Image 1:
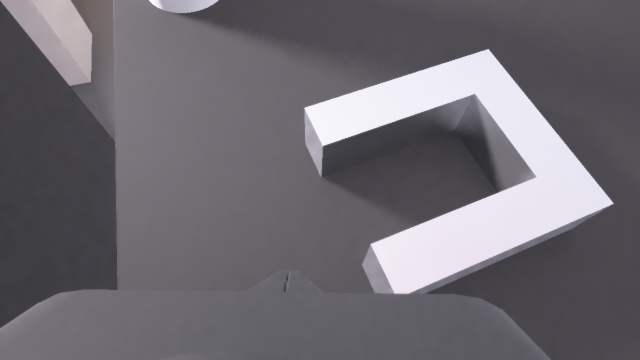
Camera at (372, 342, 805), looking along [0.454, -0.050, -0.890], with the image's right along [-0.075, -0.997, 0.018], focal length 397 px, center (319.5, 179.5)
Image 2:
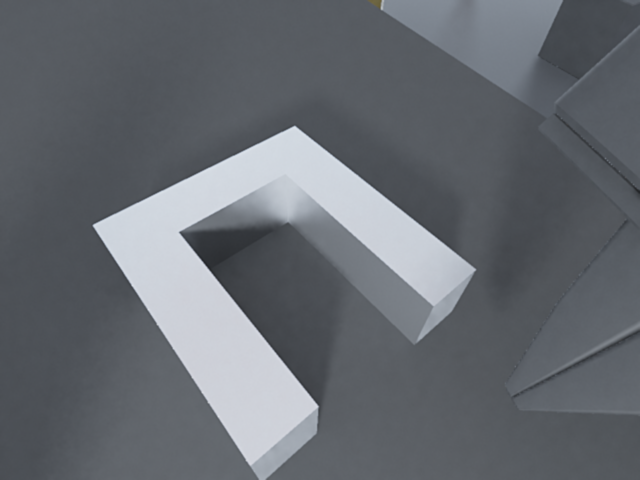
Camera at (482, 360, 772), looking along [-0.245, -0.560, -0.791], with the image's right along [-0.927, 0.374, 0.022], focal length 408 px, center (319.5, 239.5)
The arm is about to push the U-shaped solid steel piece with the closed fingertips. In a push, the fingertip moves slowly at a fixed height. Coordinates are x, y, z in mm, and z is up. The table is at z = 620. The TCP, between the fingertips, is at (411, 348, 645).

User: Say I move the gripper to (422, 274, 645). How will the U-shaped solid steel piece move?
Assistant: It slides, and turns counterclockwise by about 20° (seen from above).

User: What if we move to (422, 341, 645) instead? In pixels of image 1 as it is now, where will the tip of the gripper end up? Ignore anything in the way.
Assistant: (305, 248)

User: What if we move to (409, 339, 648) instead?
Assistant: (312, 278)
